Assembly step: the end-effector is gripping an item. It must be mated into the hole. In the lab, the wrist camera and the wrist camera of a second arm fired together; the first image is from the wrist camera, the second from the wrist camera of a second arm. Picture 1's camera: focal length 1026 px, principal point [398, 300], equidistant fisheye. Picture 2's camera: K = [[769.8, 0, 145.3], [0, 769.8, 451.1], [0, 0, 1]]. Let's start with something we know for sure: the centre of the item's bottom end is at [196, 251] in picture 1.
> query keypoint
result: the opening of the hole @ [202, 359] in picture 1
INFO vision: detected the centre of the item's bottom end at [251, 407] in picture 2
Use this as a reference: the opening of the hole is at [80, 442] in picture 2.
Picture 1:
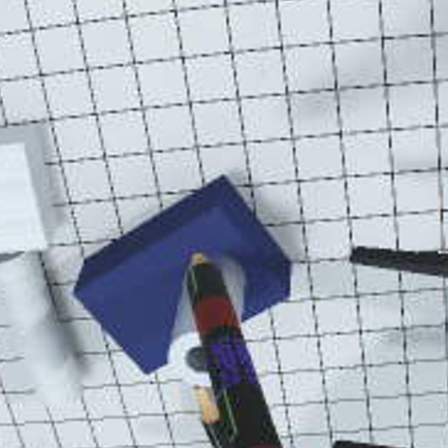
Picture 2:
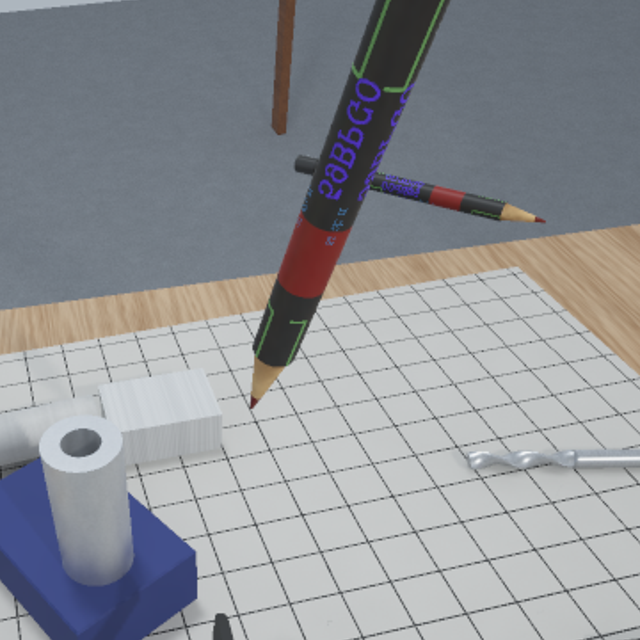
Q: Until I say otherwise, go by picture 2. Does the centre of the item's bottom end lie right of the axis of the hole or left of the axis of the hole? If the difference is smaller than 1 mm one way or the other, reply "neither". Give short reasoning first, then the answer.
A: Leading end at [251, 407], hole at [80, 442]
Gap along the axis ≈ 6.3 mm
Pushed straight in, it lands at [250, 427]
Its miss has a component of 170.3 px right
Scale that way ≈ 4.32 px/mm
Offset = 170.3 / 4.32 = 39.4 mm
Answer: Right
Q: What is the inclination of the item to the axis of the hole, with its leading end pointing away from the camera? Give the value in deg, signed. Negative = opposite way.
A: 12
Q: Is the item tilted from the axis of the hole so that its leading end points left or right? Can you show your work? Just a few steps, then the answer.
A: Leading end at [251, 407]
50 mm back along its center line: [320, 232]
If it were straight, that would be at [263, 197]
The difference has a component of 49.3 px right
At about 5.67 px/mm, that's 49.3 / 5.67 = 8.7 mm
Its rear end leans asin(8.7 / 50) = 10° that way, so its leading end points left
Answer: Left
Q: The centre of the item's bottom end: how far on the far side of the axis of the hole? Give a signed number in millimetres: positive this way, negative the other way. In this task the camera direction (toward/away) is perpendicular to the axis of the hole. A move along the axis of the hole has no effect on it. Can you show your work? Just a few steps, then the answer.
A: Picture 2: leading end at [251, 407], hole at [80, 442]
Picture 1: leading end at [196, 251], hole at [202, 359]
Let g be the gap along the axis, d the offset away from picture 2's camera, and s the offset to the right in picture 2
s ≈ 39.4 mm
In picture 2 it looks 2.2 mm out along the axis: 0.74 g + 0.67 d - 0.1 s = 2.2
In picture 1 it looks -6.2 mm across the axis (right is positive): -1.0 d - 0.1 s = -6.2
Solving: g = 6.3 mm, d = 2.3 mm
Answer: 2.3
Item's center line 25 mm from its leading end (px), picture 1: [207, 289]
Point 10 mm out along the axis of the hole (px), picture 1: [198, 381]
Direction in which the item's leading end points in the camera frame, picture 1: [-0.28, -0.41, 0.87]
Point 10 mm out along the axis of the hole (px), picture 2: [75, 409]
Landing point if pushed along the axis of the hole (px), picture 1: [198, 238]
